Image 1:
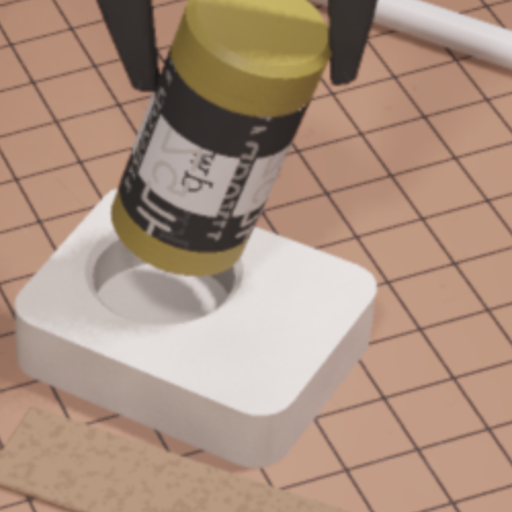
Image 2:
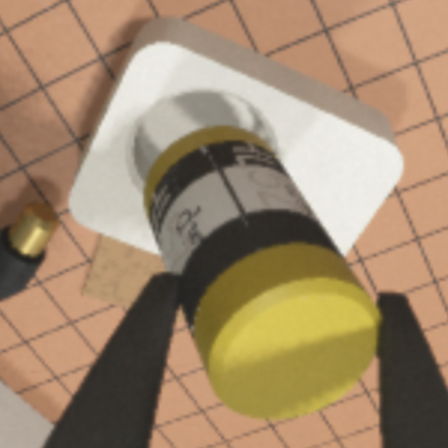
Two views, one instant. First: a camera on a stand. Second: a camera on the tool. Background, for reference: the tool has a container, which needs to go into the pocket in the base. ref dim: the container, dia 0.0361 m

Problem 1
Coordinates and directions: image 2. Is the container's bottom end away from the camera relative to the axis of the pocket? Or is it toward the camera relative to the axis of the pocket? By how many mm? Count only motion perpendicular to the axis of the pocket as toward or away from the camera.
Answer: Away, 0.4 mm

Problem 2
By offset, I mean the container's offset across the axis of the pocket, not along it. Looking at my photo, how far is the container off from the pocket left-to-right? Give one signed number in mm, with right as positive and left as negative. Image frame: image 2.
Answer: +2.6 mm

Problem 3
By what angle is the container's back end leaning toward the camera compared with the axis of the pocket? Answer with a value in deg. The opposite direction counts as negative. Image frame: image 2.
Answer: 2
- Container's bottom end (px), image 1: (175, 232)
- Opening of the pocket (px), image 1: (163, 270)
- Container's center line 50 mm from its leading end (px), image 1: (238, 79)
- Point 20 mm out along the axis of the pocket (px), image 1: (166, 211)
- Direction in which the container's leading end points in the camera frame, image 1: [-0.17, 0.59, 0.79]
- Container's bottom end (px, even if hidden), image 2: (211, 185)
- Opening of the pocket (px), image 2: (202, 157)
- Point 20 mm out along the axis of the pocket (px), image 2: (200, 197)
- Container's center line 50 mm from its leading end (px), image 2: (272, 304)
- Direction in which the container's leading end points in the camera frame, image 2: [-0.36, -0.60, 0.72]
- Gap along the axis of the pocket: 13.7 mm
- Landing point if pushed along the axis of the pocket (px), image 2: (211, 158)
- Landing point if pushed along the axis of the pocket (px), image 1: (173, 271)
